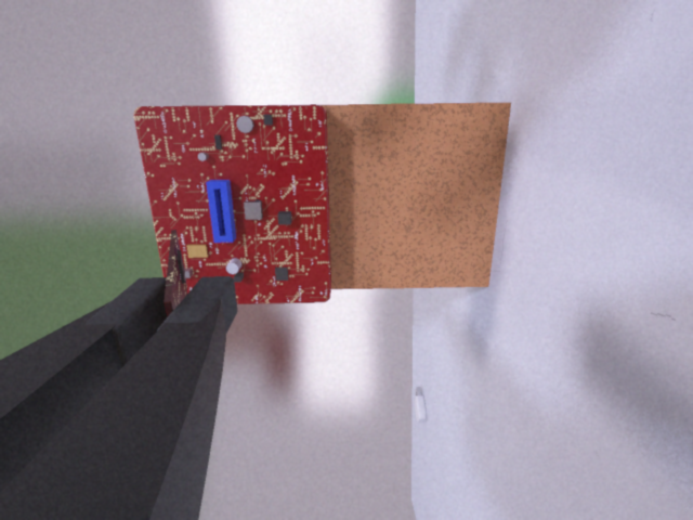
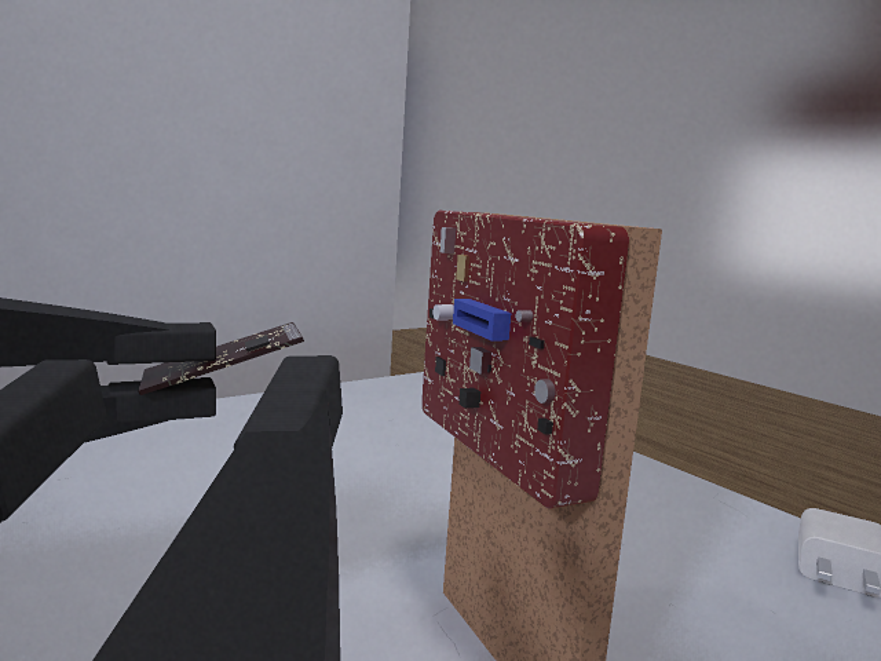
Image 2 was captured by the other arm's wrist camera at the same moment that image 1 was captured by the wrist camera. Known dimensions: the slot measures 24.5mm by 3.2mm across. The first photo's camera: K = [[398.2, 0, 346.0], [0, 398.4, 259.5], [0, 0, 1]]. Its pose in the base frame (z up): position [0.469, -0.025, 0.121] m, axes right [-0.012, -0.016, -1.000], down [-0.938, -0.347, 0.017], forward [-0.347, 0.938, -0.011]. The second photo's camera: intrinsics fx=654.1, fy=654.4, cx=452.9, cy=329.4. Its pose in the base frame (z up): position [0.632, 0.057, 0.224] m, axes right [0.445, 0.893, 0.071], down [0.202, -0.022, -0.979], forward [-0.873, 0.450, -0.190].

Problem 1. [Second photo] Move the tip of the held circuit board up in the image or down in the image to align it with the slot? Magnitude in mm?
3.1 mm up
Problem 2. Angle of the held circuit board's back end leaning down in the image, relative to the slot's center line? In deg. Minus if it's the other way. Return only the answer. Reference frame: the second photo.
17
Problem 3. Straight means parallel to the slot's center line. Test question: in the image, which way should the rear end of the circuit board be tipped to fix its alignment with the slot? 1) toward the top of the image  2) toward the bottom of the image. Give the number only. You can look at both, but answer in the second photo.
1
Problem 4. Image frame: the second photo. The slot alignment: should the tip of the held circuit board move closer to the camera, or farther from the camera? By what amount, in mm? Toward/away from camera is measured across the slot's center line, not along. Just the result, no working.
2.3 mm closer
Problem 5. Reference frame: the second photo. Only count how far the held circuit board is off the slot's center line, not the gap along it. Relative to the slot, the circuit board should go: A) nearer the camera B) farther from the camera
A
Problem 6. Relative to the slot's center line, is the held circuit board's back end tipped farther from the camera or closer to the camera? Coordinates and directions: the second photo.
Farther
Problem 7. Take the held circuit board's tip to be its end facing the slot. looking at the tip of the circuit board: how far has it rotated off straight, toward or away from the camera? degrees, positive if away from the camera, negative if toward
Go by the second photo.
-10°
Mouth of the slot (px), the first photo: (219, 213)
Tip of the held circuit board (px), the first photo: (179, 259)
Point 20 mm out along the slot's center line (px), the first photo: (207, 223)
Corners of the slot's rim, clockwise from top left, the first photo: (213, 188), (220, 188), (225, 236), (219, 236)
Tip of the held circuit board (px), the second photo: (298, 331)
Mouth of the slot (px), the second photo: (472, 318)
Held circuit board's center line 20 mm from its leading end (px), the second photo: (237, 350)
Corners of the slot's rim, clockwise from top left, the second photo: (457, 308), (488, 320), (487, 329), (456, 317)
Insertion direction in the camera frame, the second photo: [0.89, -0.02, 0.45]
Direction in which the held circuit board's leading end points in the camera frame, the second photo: [0.91, -0.31, 0.28]
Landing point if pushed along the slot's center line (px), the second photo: (469, 327)
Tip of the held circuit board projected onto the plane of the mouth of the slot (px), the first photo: (227, 216)
